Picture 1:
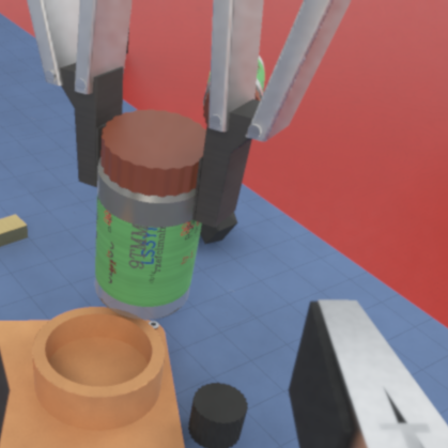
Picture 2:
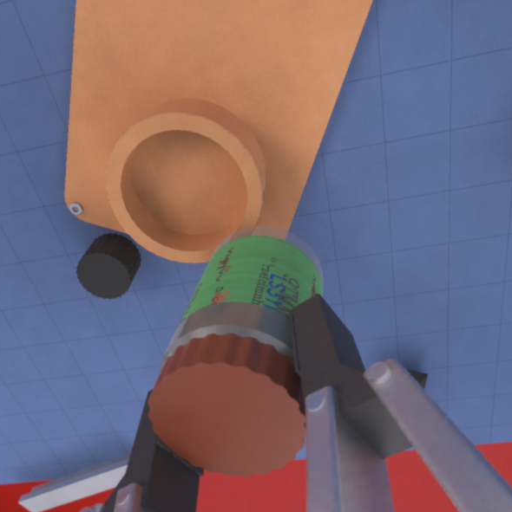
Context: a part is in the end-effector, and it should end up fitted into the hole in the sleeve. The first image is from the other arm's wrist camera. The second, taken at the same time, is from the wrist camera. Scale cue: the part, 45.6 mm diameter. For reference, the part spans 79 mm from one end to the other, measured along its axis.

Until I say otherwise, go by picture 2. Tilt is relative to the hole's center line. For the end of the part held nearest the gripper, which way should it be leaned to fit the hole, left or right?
right

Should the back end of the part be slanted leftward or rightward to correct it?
It should be slanted rightward.

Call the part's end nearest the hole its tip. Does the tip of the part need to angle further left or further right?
Further left

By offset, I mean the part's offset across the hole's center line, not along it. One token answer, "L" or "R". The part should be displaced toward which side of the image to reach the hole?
L

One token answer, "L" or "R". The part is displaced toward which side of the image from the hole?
R

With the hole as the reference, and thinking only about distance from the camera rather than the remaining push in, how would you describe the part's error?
Further from the camera than the target

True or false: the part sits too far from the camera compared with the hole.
True

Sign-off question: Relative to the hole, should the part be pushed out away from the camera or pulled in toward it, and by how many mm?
In toward the camera, 23.6 mm
